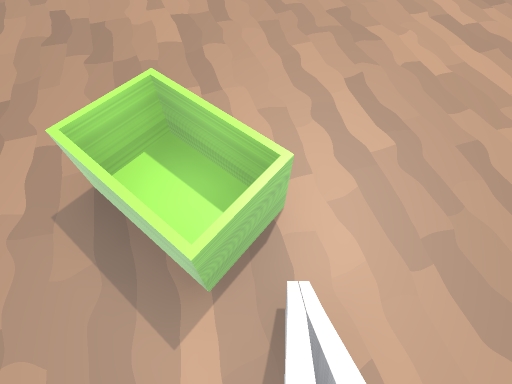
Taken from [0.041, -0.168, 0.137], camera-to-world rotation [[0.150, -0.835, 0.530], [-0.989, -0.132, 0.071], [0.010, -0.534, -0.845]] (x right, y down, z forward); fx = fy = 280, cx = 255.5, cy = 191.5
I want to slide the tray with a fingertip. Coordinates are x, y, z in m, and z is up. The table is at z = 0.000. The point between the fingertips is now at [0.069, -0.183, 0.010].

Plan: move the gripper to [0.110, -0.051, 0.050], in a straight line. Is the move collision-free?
No
